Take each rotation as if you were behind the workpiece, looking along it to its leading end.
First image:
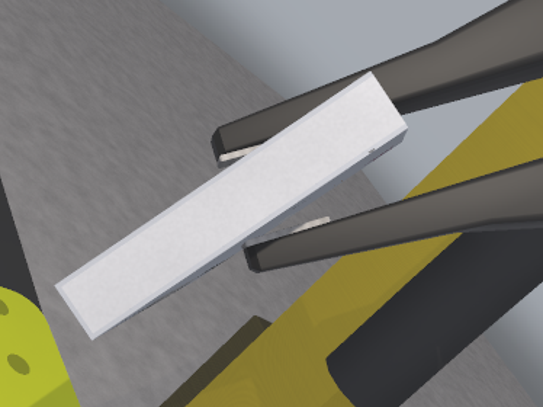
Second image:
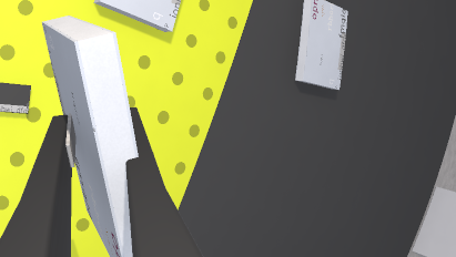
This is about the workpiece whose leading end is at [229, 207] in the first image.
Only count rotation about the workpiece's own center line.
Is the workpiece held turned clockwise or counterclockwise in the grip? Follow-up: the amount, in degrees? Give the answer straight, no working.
clockwise, 17°
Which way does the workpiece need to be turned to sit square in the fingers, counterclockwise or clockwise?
counterclockwise
